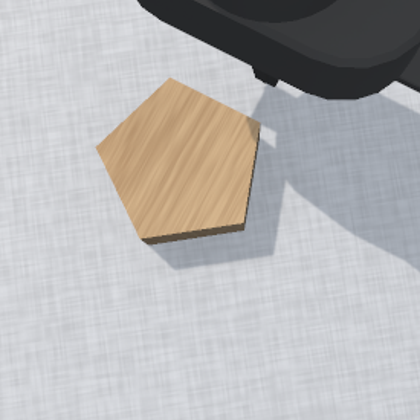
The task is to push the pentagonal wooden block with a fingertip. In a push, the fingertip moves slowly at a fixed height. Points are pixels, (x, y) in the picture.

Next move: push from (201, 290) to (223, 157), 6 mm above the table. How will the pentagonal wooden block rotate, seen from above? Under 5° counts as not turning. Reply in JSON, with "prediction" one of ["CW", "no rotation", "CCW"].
{"prediction": "CCW"}
